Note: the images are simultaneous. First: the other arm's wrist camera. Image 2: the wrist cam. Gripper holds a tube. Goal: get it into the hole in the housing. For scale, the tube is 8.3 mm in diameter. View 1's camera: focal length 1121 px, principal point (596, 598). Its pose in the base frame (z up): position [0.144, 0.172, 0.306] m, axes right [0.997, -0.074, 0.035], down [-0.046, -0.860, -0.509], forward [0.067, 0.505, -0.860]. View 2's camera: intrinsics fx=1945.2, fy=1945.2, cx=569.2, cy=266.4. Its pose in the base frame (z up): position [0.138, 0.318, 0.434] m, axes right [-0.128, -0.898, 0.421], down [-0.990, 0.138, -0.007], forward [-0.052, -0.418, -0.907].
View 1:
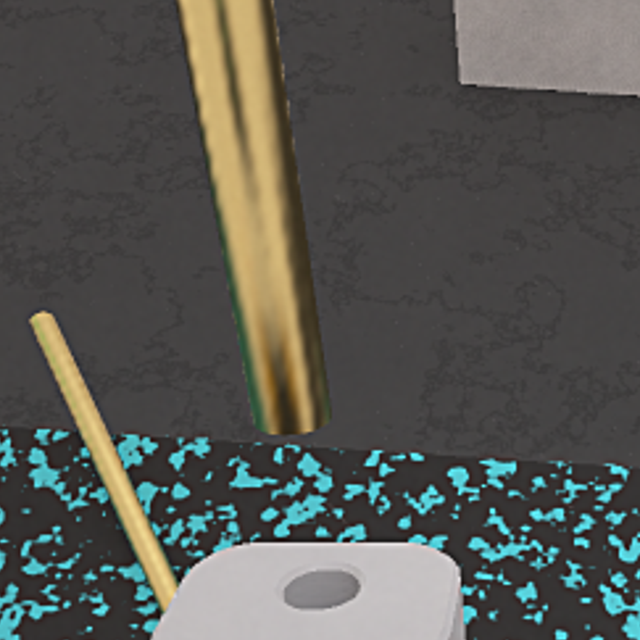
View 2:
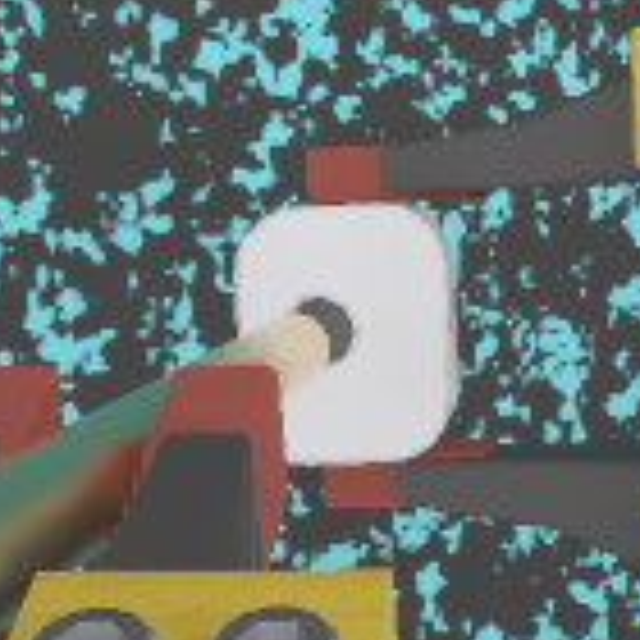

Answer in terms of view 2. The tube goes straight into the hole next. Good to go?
Yes. It's lined up and straight, so guide it straight in.
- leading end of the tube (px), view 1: (293, 418)
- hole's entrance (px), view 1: (320, 585)
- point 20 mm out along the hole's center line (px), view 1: (295, 431)
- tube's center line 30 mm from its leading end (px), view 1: (244, 122)
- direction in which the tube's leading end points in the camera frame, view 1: [0.00, 0.83, 0.56]
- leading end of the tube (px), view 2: (294, 348)
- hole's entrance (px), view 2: (318, 332)
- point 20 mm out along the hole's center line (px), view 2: (296, 347)
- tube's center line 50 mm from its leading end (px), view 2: (217, 398)
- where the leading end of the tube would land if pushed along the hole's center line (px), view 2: (318, 332)
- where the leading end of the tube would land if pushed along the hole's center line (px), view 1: (320, 585)
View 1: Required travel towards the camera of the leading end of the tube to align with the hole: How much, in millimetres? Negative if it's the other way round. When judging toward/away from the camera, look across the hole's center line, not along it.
-0.1
